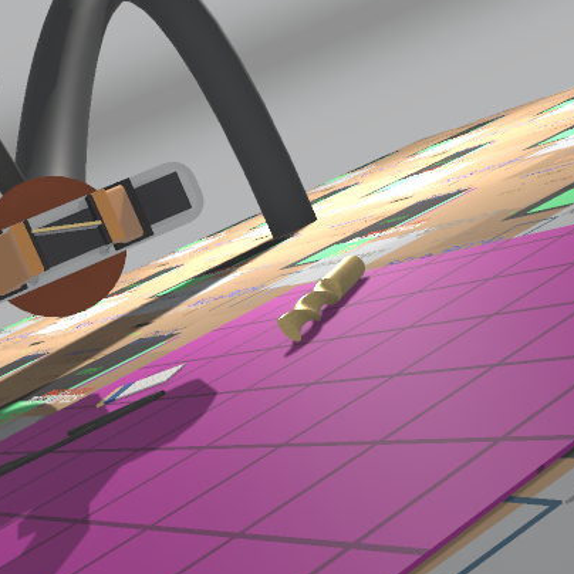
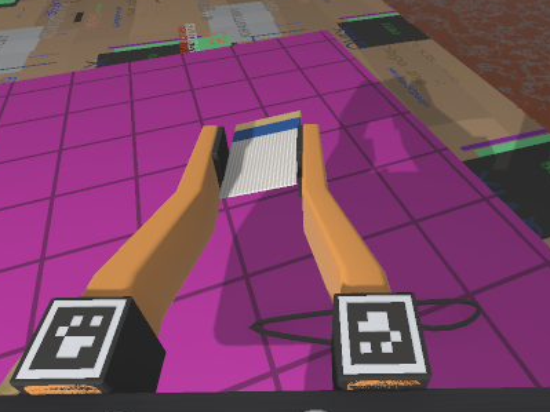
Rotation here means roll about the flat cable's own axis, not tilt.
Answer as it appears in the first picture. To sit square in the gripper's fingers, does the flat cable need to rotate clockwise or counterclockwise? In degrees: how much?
Counterclockwise, 15.4 deg
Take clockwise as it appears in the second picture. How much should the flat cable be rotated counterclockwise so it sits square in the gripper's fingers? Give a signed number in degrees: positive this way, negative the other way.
-15.4
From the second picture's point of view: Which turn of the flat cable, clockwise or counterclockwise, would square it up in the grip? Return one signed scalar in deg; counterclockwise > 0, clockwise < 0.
-15.4
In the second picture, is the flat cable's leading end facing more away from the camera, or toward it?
Away
